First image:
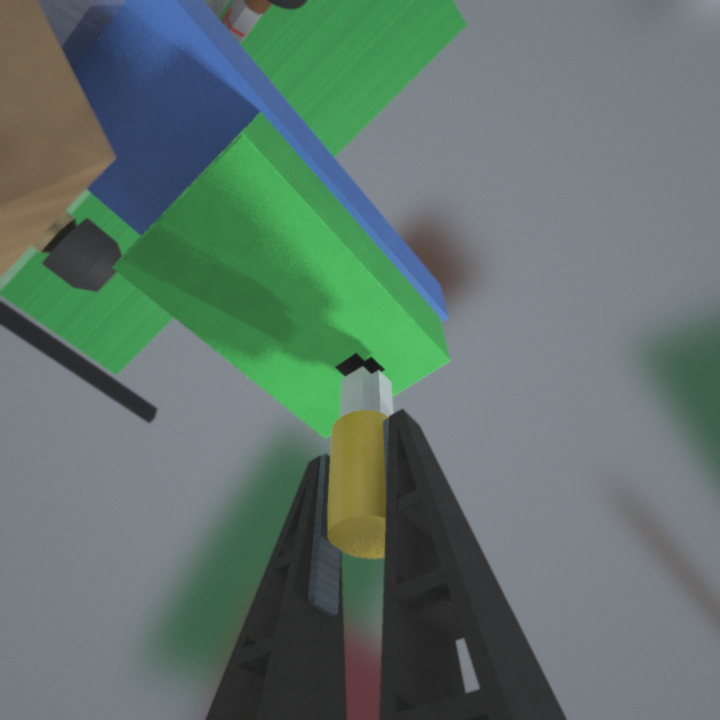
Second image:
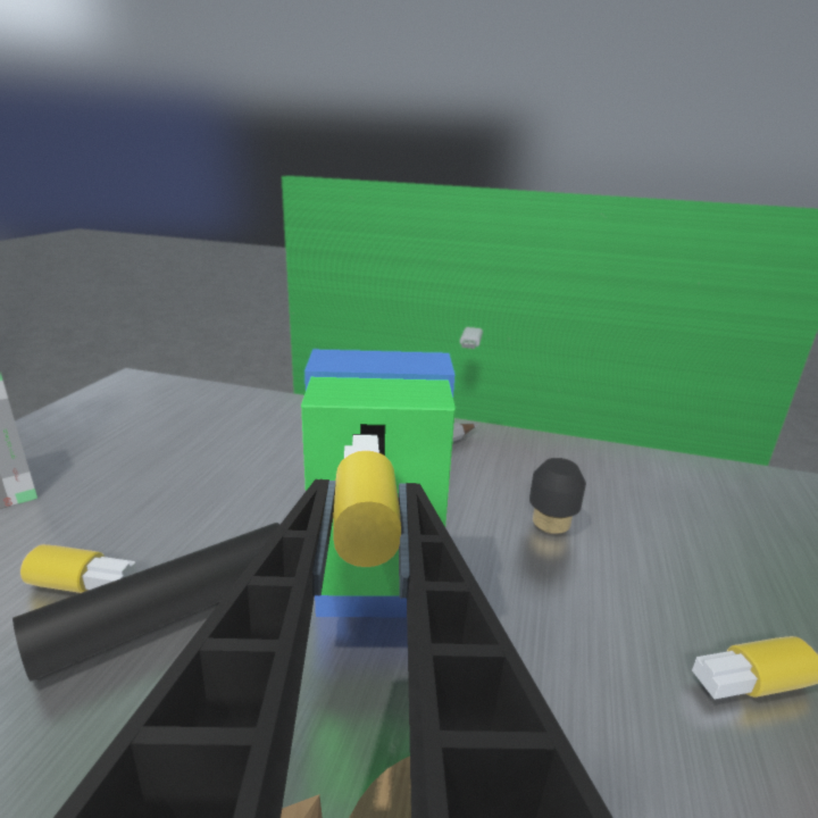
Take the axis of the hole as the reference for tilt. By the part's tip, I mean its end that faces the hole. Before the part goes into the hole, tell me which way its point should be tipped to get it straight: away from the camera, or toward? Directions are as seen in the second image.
Toward
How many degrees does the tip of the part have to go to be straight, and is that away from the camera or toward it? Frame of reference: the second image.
5°, toward the camera
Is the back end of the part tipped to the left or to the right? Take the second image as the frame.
right
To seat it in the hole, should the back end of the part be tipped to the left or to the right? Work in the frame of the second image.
left
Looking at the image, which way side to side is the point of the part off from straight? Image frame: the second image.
Left
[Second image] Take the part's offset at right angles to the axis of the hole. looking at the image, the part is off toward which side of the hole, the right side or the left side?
the left side
